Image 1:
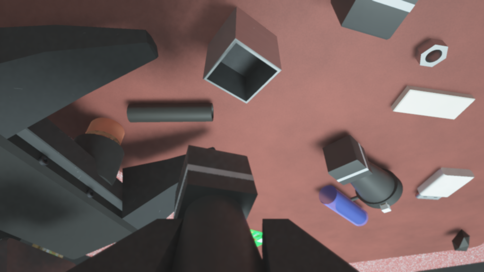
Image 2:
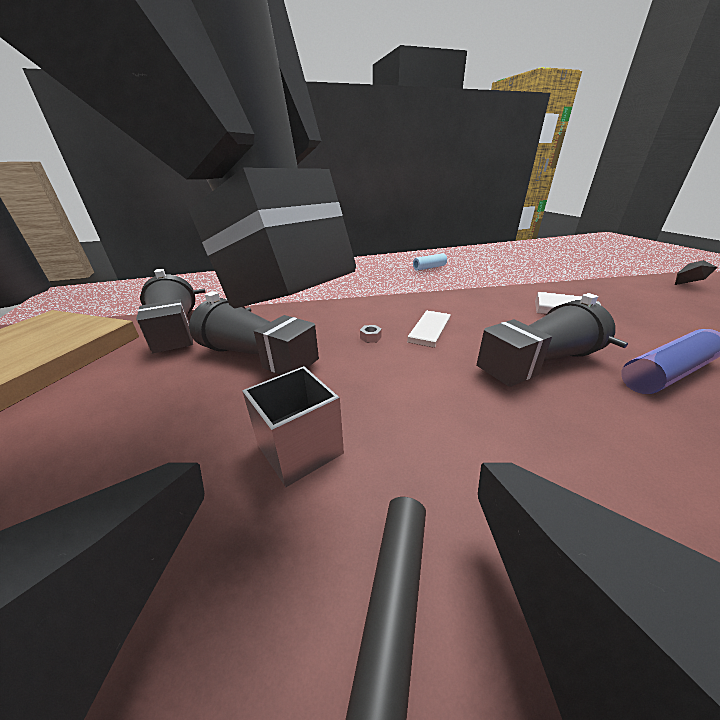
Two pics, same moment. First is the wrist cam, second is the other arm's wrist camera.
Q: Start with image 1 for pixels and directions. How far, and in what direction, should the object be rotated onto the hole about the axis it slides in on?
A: 17 degrees clockwise
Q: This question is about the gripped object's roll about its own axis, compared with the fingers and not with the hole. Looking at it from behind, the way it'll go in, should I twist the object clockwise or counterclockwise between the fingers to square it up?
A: counterclockwise
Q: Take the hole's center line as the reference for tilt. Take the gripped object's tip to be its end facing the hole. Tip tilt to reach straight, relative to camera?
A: 19° toward the camera.
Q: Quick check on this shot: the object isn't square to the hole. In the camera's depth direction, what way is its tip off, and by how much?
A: Away from the camera, 19°
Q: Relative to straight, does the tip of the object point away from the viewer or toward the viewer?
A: away
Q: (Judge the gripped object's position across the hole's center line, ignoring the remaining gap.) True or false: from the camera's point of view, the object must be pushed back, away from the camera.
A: False
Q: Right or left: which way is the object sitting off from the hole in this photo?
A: left
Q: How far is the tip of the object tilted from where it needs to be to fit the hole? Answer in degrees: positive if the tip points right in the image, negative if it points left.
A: -7°
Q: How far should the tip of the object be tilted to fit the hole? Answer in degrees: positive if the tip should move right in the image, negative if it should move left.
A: +7°
